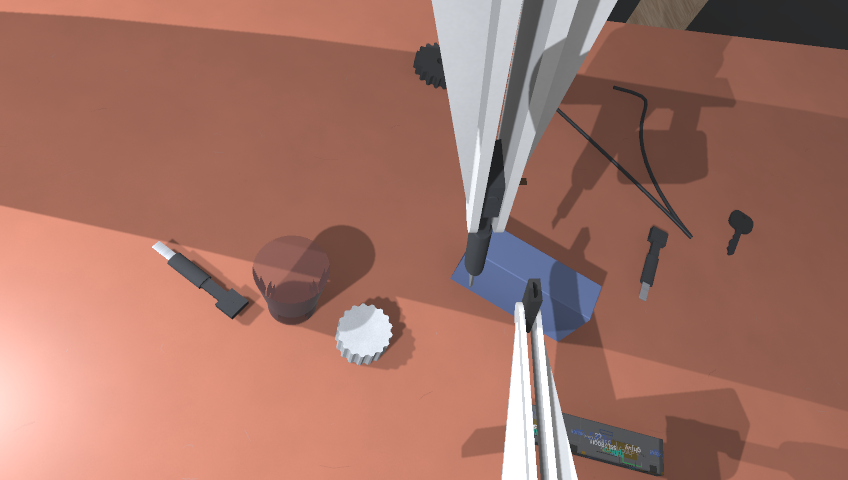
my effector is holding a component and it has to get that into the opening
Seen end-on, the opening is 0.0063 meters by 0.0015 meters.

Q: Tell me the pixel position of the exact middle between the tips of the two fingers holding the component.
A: (482, 214)
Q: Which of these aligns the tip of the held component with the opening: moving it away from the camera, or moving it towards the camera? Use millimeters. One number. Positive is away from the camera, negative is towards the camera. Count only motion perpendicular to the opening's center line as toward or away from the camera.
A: 6
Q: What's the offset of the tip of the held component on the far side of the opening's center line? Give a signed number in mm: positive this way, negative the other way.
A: -6
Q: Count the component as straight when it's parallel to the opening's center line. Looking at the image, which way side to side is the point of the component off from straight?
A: Left
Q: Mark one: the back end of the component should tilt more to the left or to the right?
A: left
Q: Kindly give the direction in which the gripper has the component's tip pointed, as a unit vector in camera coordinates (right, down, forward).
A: [0.00, 0.46, 0.89]
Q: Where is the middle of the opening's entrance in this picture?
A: (535, 289)
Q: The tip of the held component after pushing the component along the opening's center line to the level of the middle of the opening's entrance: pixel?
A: (470, 291)
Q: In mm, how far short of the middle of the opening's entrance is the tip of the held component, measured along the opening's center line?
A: 11 mm
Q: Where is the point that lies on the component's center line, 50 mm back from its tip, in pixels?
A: (485, 204)
